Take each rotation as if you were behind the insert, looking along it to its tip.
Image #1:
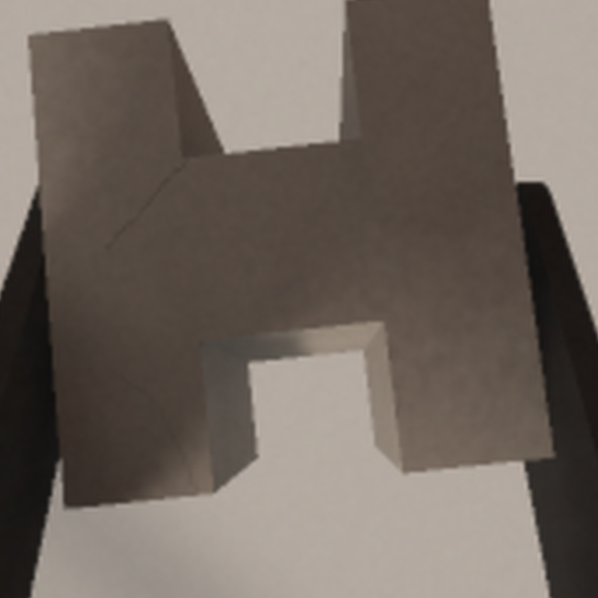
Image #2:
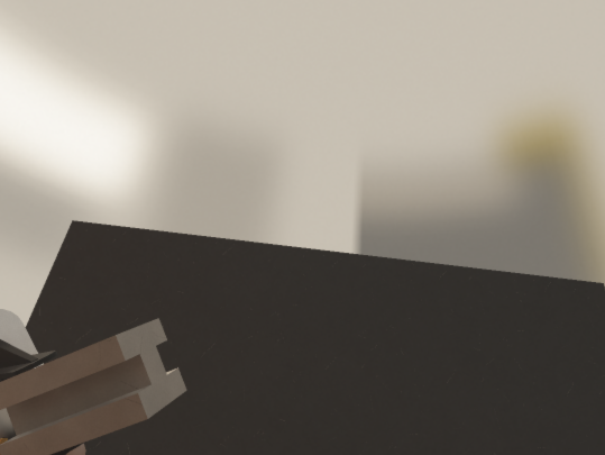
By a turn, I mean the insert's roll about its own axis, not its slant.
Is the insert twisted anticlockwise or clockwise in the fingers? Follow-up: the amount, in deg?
Anticlockwise, 7°
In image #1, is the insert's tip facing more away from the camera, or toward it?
Away
